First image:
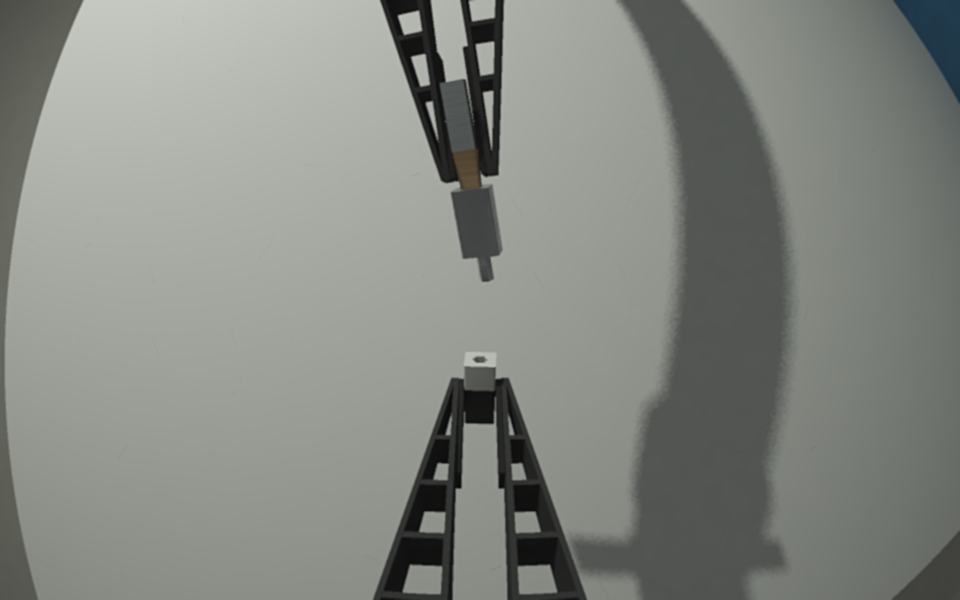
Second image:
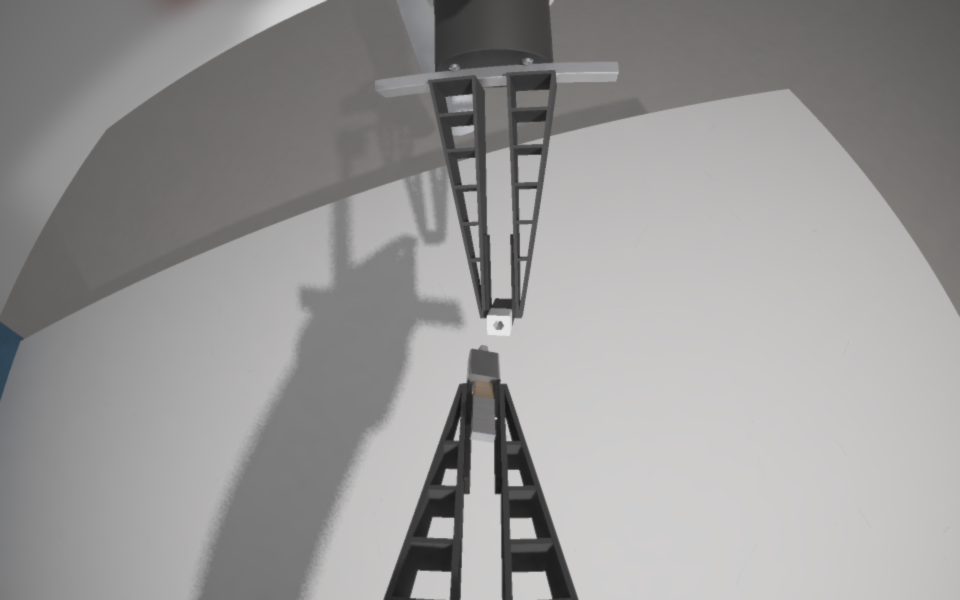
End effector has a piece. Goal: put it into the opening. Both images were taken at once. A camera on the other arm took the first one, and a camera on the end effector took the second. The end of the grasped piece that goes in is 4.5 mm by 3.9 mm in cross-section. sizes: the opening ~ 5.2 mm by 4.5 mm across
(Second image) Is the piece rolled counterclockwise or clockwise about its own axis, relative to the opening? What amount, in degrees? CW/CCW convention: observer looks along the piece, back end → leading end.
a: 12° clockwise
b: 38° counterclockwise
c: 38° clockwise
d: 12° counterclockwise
a
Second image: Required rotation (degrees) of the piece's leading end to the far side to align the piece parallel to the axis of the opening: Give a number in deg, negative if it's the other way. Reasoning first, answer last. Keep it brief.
If it were straight, the piece would be seen about 28° from end-on
It's seen about 25° from end-on
Its back end leans 28 - 25 = 3° to the near side, so its leading end points to the far side
Answer: -3
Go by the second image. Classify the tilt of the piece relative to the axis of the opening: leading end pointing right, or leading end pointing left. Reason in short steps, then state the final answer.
Leading end at (483, 349)
50 mm back along its center line: (483, 418)
If it were straight, that would be at (455, 418)
The difference has a component of 25.5 px right
At about 3.24 px/mm, that's 25.5 / 3.24 = 7.9 mm
Its back end leans asin(7.9 / 50) = 9° that way, so its leading end points left
Answer: Left
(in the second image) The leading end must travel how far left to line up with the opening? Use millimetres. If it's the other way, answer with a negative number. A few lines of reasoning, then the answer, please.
Leading end at (483, 349), opening at (498, 325)
Gap along the axis ≈ 28.7 mm
Pushed straight in, it lands at (494, 322)
Its miss has a component of 5.1 px left
Scale that way ≈ 2.19 px/mm
Offset = 5.1 / 2.19 = 2.3 mm
Answer: -2.3
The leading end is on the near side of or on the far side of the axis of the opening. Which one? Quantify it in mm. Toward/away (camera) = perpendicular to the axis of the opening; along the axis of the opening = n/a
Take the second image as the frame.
Near side, 0.9 mm
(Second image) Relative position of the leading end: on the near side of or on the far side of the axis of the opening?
Near side
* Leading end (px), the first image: (487, 279)
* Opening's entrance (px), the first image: (480, 359)
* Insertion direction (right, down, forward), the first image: [-0.01, 0.93, 0.38]
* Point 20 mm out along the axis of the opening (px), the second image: (491, 344)
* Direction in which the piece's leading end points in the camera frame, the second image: [0.01, -0.33, 0.94]
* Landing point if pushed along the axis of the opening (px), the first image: (485, 361)
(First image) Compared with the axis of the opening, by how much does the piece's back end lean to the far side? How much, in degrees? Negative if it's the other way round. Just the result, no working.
0
